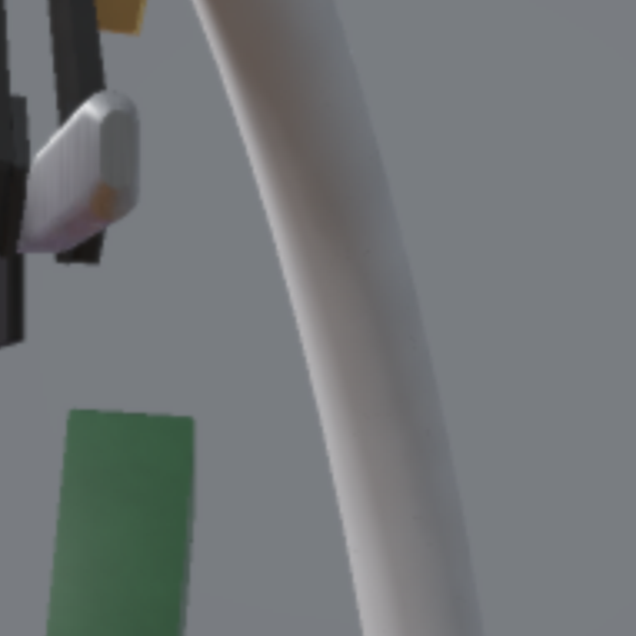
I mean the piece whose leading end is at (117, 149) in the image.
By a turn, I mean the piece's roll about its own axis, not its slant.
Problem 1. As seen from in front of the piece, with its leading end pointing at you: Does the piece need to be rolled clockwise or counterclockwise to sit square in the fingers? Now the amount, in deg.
clockwise, 5 deg
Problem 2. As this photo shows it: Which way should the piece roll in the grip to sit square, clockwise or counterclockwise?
clockwise
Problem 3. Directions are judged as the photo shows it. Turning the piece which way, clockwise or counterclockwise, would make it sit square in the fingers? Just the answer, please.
clockwise
